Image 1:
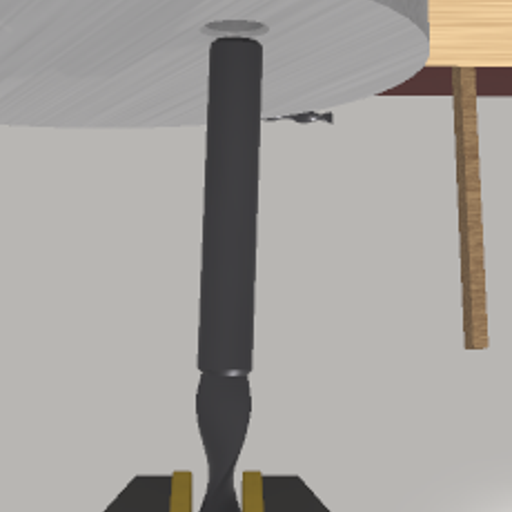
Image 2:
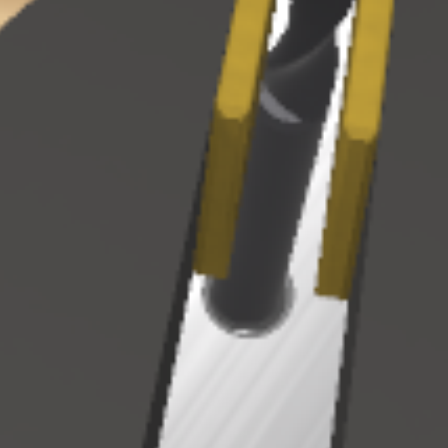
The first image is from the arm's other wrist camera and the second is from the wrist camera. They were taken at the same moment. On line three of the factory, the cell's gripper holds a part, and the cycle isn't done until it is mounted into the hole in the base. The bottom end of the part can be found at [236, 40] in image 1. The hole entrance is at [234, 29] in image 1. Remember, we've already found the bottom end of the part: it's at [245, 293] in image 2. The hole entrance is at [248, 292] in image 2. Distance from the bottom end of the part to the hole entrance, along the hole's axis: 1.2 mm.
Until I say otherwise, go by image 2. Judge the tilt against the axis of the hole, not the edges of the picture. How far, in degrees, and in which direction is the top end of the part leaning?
2.3° to the right

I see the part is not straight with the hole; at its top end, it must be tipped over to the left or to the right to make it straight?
It must be tipped to the left.

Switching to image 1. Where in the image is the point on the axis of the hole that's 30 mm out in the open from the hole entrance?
[235, 374]

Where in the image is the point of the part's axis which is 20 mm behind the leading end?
[228, 268]

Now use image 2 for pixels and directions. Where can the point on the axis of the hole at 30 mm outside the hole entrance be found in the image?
[270, 119]

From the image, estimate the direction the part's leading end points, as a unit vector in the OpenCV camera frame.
[-0.06, 0.55, 0.83]

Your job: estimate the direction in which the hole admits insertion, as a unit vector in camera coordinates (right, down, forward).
[-0.01, 0.48, 0.87]

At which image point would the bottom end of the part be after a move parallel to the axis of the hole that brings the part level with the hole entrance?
[244, 299]

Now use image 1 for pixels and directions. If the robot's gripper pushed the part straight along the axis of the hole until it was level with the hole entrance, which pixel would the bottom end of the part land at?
[236, 27]

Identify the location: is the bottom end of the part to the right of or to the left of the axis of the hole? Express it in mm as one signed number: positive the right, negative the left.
+0.2

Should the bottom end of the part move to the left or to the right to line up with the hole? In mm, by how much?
0.2 mm left
